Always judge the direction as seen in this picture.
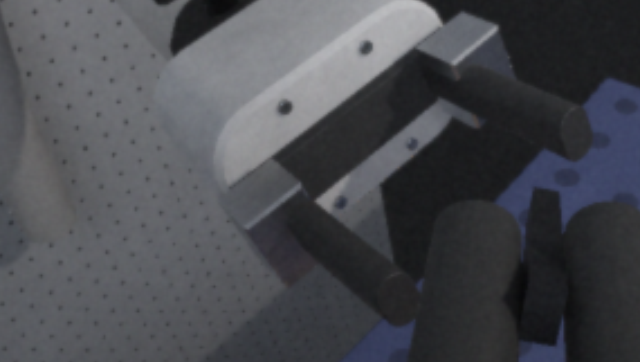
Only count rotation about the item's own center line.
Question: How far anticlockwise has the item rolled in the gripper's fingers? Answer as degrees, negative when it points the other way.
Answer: -11
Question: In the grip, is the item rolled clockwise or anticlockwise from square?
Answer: clockwise
